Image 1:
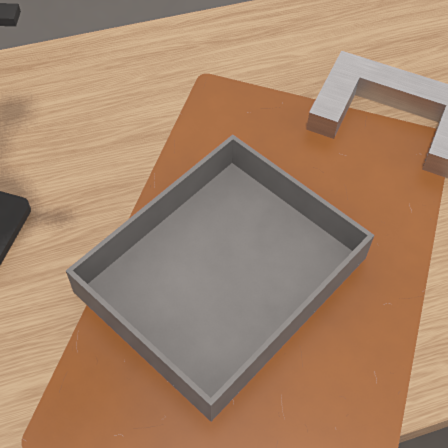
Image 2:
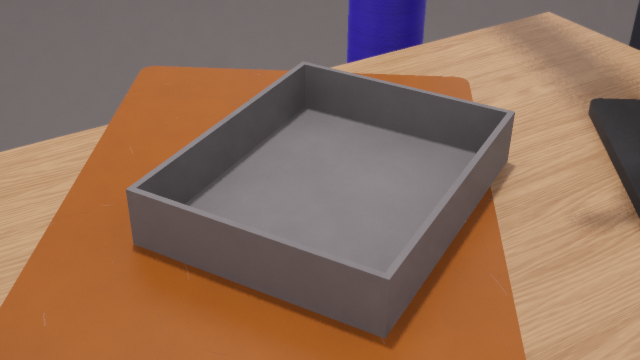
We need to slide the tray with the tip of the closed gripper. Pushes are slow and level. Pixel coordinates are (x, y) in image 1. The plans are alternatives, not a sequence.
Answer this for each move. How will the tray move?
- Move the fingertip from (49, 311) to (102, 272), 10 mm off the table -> It slides, and turns clockwise by about 10° (seen from above).
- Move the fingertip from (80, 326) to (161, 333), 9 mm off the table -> It slides, and turns counterclockwise by about 15° (seen from above).
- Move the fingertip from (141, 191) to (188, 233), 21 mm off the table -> It slides along with almost no turn.
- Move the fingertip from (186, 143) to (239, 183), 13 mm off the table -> It slides, and turns clockwise by about 15° (seen from above).
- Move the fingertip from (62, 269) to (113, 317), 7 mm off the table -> It slides, and turns counterclockwise by about 20° (seen from above).
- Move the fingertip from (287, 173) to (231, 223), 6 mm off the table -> It slides, and turns counterclockwise by about 10° (seen from above).
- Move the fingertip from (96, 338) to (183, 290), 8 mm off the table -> It slides along with almost no turn.
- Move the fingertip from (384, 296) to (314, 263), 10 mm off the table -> It slides, and turns counterclockwise by about 10° (seen from above).
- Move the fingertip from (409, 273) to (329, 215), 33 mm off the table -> It slides, and turns counterclockwise by about 15° (seen from above).
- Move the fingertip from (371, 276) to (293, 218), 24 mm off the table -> It slides, and turns counterclockwise by about 25° (seen from above).
